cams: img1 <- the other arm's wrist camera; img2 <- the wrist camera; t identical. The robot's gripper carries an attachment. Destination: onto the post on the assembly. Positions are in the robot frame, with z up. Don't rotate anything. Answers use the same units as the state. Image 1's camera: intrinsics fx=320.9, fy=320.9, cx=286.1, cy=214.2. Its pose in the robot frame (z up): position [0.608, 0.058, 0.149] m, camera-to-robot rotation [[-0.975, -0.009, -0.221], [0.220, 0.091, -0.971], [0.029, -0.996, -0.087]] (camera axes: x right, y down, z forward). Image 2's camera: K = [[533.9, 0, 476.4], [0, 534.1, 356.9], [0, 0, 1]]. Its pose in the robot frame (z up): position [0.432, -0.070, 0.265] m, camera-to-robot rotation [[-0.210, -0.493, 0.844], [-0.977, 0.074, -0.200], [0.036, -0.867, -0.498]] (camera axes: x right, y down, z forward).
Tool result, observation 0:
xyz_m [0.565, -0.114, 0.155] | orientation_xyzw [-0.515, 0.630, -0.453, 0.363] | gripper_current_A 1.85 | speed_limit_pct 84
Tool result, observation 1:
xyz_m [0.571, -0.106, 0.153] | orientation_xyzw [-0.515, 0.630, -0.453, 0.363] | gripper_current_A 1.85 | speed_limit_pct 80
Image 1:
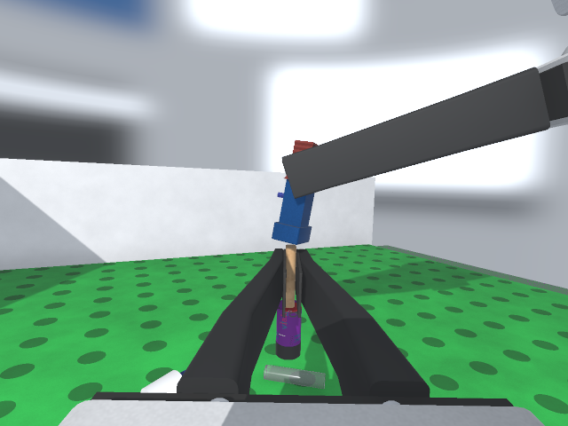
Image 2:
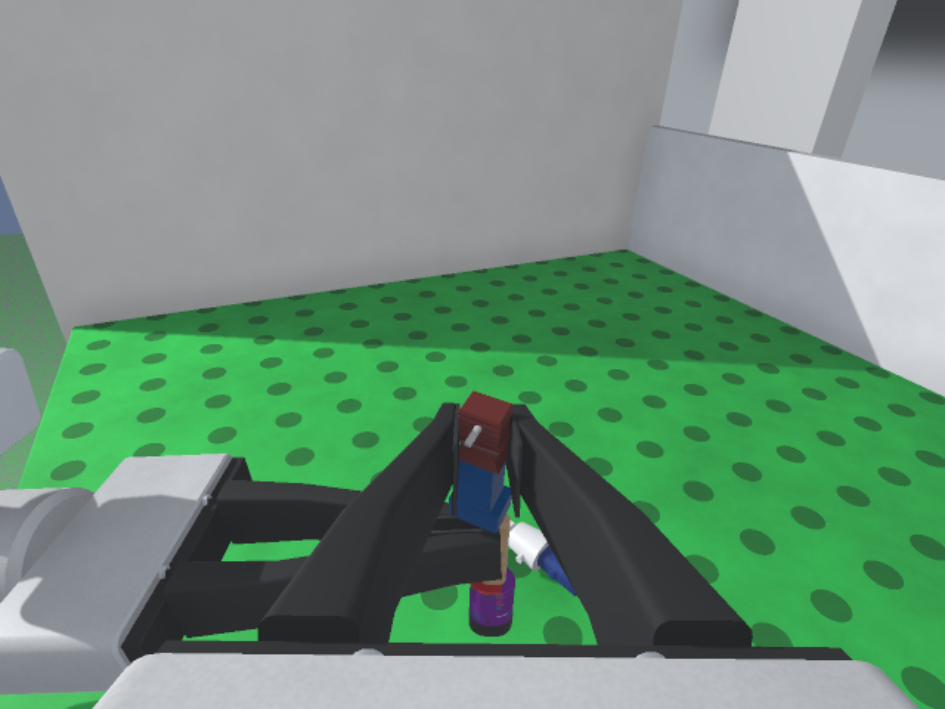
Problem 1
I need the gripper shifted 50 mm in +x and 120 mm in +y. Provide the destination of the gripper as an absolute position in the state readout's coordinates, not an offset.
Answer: [0.621, 0.014, 0.153]

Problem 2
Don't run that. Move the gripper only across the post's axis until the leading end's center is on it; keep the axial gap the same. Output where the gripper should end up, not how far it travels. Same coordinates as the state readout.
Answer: [0.569, -0.112, 0.153]

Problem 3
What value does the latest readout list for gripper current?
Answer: 1.85 A

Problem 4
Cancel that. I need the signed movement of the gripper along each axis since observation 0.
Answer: [0.006, 0.008, -0.002]
